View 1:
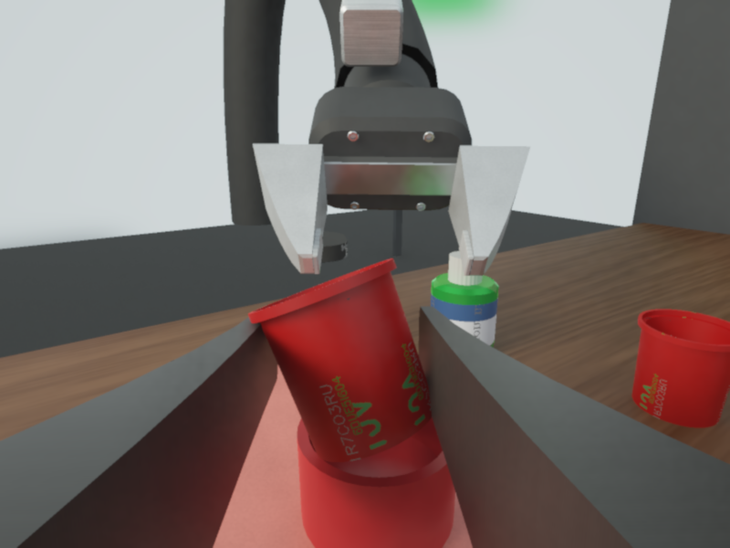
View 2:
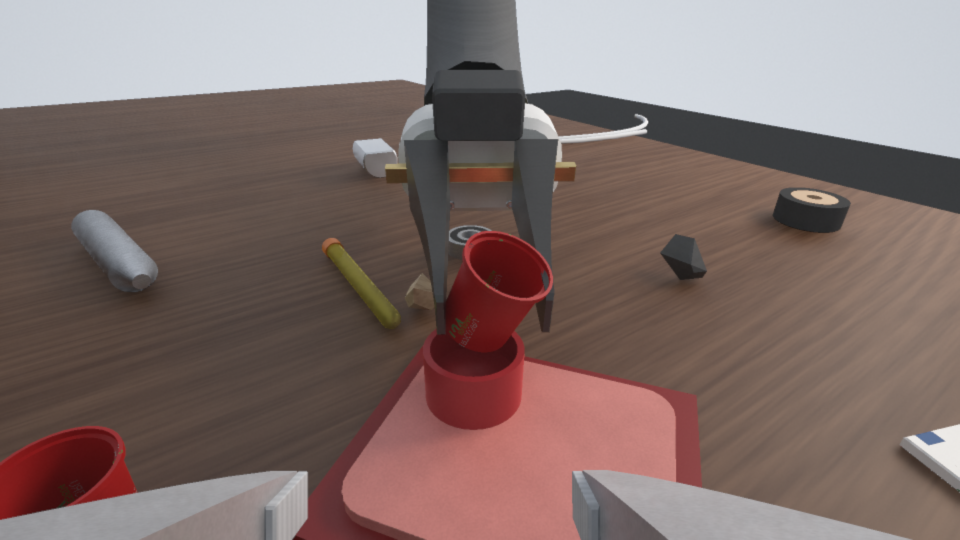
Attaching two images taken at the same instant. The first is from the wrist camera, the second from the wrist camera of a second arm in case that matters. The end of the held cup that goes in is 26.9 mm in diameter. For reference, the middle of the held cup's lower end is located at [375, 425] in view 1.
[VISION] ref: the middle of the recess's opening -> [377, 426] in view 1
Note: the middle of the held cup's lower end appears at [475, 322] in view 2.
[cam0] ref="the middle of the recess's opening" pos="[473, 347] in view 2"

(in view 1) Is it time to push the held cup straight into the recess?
No. Swing the held cup's top 21° to the right and 14° toward the viewer, pivoting on its bottom. Shift the held cup 7.5 mm away from the viewer. Then slide it straight in.
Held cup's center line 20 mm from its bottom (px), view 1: [342, 338]
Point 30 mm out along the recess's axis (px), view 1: [378, 306]
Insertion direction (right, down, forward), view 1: [0.01, 0.96, 0.29]
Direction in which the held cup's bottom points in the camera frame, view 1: [0.36, 0.93, 0.04]
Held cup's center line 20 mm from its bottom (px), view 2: [495, 287]
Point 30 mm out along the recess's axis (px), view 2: [473, 276]
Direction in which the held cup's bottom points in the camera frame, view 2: [-0.36, 0.68, 0.64]
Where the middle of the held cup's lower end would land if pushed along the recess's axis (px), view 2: [475, 334]
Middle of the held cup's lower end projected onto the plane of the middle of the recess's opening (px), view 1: [375, 448]
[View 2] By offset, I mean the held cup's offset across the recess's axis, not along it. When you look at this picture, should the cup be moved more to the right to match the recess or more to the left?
left
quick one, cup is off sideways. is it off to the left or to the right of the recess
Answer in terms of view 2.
to the right
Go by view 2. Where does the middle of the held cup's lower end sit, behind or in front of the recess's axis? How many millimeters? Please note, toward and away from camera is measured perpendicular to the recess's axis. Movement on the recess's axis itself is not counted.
7.5 mm behind
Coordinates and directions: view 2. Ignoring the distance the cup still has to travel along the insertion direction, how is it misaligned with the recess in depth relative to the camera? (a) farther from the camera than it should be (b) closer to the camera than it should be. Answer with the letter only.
a
